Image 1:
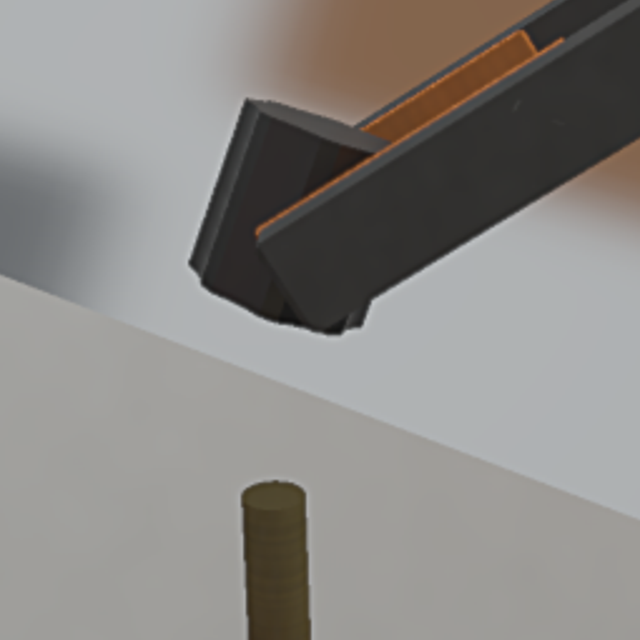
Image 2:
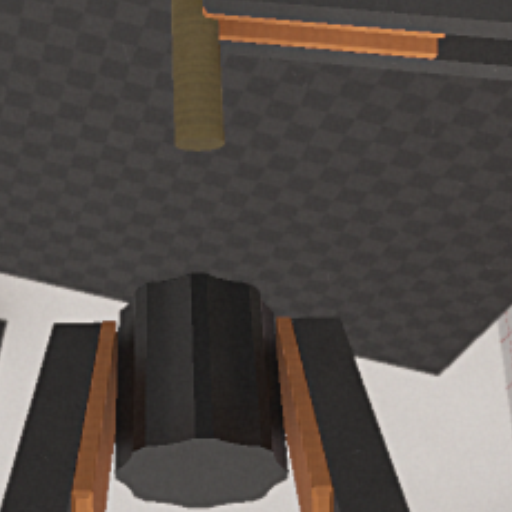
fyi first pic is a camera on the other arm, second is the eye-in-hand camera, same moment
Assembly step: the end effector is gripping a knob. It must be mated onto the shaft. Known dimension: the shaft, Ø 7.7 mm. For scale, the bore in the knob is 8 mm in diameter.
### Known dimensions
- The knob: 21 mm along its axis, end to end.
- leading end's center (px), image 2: (195, 312)
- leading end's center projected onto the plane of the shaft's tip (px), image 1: (282, 489)
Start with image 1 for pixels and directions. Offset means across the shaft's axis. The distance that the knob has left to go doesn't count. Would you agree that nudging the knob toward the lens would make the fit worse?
No
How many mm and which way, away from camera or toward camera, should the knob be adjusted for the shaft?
1.4 mm toward the camera.
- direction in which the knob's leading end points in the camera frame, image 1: [-0.32, 0.93, 0.15]
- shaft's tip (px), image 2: (199, 144)
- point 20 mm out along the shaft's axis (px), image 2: (205, 283)
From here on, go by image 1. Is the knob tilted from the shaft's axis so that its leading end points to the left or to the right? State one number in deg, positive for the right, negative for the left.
-21
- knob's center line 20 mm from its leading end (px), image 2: (201, 468)
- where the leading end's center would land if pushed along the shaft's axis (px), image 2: (190, 142)
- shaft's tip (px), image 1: (273, 494)
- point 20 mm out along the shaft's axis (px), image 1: (266, 332)
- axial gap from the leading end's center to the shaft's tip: 0.0239 m
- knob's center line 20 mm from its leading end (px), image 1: (332, 135)
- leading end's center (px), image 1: (274, 295)
